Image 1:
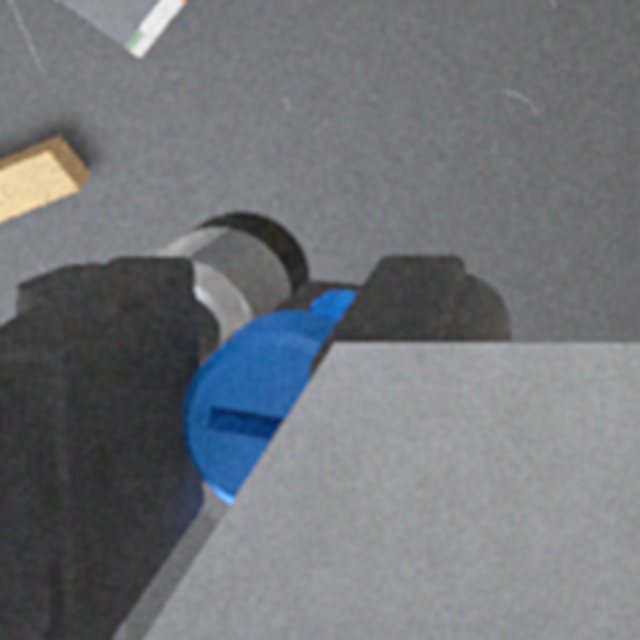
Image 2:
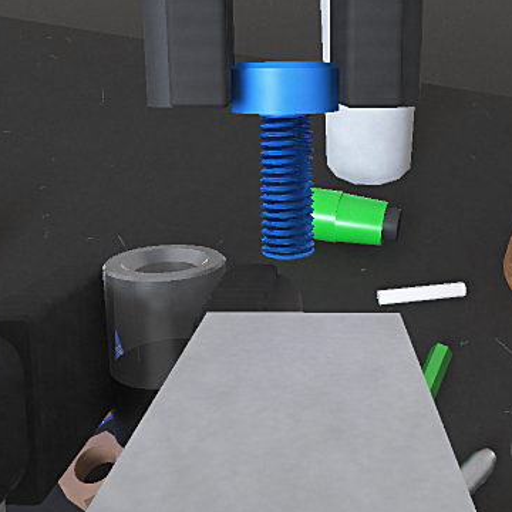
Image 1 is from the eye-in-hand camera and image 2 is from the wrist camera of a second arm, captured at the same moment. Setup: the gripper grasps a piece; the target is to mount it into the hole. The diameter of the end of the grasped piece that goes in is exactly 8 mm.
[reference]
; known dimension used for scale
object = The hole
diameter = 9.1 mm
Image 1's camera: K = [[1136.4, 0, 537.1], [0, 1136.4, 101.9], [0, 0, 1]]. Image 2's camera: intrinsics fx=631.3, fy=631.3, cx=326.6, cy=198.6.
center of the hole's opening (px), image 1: [173, 339]
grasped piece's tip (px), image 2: [288, 252]
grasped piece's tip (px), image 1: [343, 326]
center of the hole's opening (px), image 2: [165, 259]
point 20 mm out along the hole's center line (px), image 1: [94, 410]
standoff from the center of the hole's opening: 0.2 mm
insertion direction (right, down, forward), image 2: [0.00, 0.98, 0.19]
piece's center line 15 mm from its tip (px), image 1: [310, 375]
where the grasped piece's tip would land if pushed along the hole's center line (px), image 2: [288, 253]
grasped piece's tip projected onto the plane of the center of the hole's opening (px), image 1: [343, 325]
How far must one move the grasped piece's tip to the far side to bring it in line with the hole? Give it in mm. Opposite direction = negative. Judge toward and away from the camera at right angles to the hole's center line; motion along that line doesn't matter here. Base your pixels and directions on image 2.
-0.4
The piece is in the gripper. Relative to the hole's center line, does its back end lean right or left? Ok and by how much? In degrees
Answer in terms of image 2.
0°
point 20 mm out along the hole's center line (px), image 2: [158, 120]
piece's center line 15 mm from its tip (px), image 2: [286, 152]
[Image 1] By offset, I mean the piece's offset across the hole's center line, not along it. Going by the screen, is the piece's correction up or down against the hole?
The correction is down on the screen.
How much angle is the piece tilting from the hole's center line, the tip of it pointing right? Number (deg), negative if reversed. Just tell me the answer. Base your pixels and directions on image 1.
0
